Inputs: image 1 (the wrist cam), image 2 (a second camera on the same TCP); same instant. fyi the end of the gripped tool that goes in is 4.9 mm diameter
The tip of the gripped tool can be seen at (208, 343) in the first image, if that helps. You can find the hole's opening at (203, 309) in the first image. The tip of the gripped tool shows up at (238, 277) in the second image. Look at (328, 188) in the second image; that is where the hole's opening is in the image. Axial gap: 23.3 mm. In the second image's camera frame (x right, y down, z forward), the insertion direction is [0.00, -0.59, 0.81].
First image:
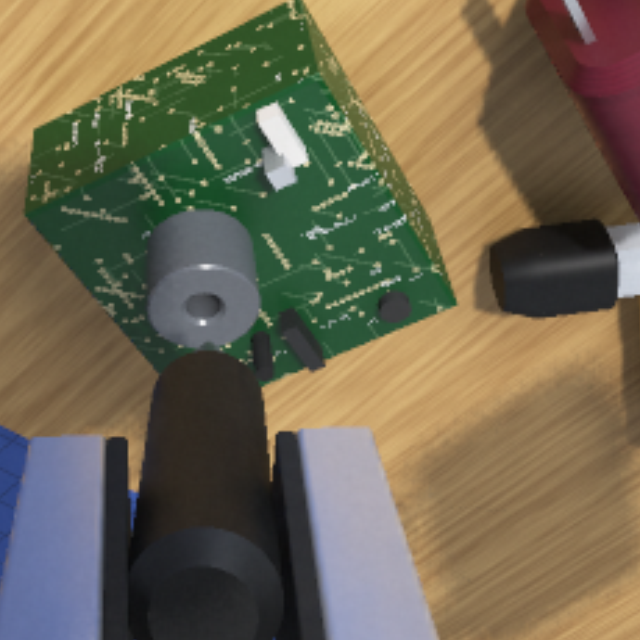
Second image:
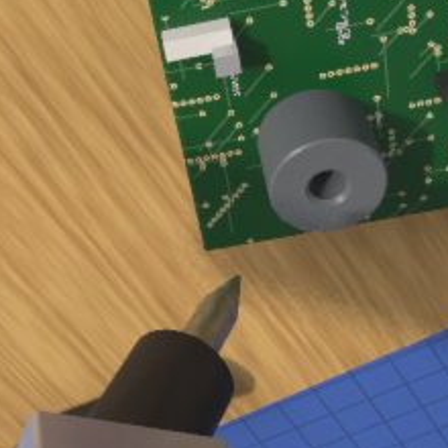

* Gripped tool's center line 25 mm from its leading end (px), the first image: (207, 426)
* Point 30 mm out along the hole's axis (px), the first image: (215, 474)
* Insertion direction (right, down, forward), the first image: [-0.05, -0.56, 0.83]
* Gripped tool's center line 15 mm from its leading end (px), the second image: (195, 350)
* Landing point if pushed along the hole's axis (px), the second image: (219, 166)
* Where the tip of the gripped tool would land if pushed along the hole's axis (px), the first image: (199, 223)

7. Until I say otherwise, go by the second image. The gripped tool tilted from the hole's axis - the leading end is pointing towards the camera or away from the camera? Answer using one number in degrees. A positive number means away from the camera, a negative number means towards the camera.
12

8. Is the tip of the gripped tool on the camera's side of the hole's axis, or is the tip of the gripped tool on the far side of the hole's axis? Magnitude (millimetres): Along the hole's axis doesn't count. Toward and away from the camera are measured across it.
8.3 mm to the camera's side

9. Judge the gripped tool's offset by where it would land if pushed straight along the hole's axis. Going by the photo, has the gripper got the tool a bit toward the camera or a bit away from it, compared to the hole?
A bit toward the camera, 8.3 mm.

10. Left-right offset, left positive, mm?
14.3 mm

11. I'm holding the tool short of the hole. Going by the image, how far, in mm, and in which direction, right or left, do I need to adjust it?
14.3 mm, right

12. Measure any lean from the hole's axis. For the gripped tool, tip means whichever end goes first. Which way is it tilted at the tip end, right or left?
right

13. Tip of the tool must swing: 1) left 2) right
1

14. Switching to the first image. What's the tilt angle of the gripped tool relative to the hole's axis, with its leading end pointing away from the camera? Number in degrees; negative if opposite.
26

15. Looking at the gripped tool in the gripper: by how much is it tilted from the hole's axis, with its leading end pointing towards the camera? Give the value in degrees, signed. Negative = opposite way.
-26
